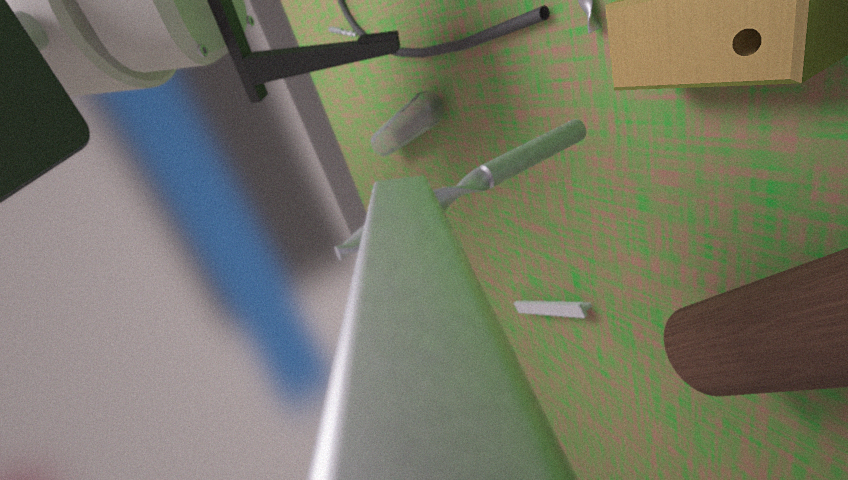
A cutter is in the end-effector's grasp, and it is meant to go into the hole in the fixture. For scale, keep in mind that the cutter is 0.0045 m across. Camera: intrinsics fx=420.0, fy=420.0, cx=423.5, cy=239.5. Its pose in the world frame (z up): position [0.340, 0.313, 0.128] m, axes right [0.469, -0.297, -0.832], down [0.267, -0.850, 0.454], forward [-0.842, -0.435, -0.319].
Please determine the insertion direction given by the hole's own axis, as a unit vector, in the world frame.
[0.00, 0.00, -1.00]
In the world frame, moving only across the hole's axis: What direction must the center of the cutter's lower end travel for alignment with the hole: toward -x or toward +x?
+x
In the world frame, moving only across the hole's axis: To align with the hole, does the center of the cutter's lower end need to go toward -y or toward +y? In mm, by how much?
3 mm +y
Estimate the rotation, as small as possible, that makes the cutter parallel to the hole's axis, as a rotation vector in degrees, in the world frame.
[0, 0, 0]
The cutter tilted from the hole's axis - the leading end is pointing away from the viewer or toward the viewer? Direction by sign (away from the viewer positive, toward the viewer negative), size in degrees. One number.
0
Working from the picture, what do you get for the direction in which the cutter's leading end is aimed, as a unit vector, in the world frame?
[0.00, 0.00, -1.00]
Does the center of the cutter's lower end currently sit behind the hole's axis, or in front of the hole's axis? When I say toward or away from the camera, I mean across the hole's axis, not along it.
Behind
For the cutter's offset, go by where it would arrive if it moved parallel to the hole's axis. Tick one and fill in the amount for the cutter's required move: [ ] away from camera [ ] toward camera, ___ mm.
Toward camera, 7 mm
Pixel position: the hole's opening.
(746, 42)
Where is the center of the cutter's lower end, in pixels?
(578, 129)
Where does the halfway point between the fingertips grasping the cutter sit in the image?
(403, 205)
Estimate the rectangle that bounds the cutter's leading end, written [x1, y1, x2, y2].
[571, 120, 586, 137]
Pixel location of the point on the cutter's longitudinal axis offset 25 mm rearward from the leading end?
(478, 180)
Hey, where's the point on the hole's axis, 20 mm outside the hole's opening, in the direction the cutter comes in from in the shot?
(687, 72)
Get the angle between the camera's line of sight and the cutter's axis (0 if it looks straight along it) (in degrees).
47
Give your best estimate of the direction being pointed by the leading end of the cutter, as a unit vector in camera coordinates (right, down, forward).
[0.83, -0.45, 0.32]
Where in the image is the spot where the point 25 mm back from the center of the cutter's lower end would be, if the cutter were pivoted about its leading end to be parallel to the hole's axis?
(478, 181)
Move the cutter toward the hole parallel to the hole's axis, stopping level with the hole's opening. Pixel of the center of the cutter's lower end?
(715, 58)
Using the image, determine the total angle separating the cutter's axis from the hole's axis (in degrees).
0
